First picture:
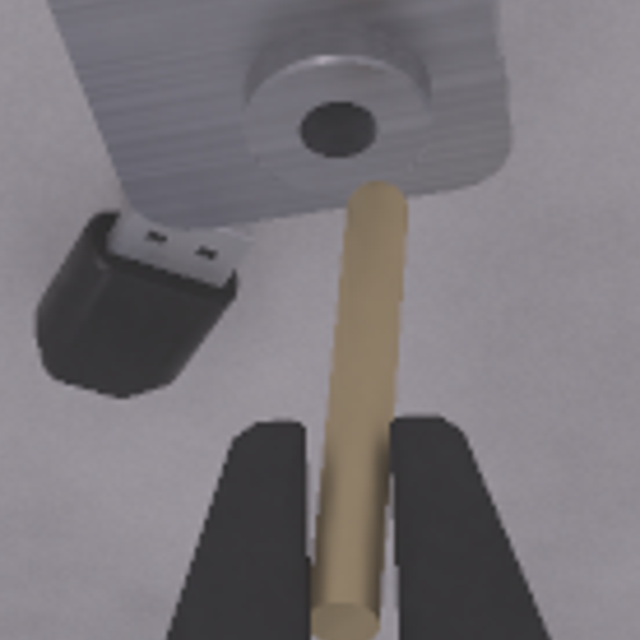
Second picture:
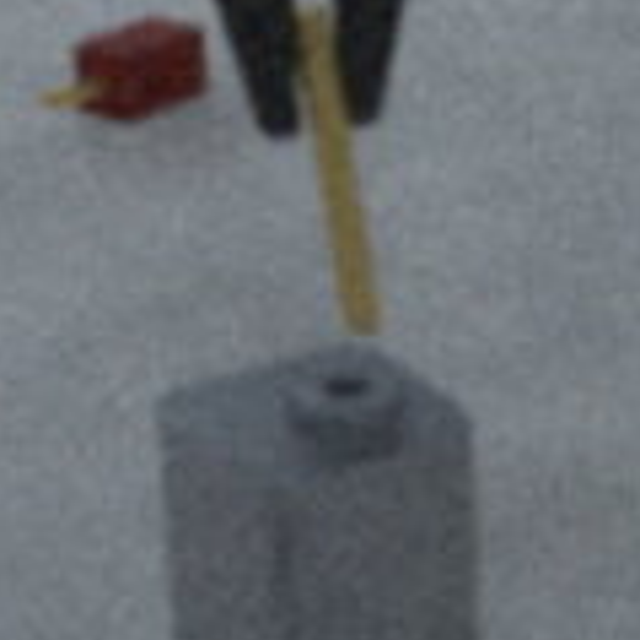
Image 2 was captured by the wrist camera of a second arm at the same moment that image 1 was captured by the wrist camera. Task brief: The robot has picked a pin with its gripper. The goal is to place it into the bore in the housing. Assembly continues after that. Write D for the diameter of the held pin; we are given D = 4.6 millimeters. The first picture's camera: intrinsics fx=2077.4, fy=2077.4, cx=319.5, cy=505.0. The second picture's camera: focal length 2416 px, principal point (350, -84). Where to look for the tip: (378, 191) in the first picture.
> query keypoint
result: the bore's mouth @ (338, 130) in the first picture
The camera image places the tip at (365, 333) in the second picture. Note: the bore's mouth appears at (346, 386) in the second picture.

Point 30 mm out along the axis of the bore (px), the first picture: (351, 446)
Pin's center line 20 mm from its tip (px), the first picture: (362, 385)
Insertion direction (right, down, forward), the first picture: [-0.02, -0.82, 0.58]
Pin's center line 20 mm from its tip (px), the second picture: (337, 175)
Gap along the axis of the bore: 6 mm
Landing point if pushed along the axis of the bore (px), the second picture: (368, 382)
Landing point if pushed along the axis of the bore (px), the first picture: (375, 130)
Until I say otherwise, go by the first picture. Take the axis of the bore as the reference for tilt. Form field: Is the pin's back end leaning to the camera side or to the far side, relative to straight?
The back end leans 6° to the camera side.
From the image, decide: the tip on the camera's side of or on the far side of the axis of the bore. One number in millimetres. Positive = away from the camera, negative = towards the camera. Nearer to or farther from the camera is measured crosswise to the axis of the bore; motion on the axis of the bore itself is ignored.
0
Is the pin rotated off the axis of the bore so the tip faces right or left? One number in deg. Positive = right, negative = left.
5
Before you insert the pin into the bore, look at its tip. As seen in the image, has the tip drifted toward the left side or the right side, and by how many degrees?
The right side, 5 degrees
